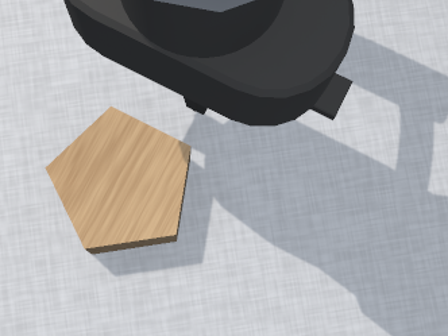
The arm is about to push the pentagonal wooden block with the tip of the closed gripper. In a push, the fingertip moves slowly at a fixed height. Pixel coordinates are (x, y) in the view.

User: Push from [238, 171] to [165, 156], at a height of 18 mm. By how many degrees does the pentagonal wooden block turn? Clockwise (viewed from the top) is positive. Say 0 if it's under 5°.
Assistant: -16
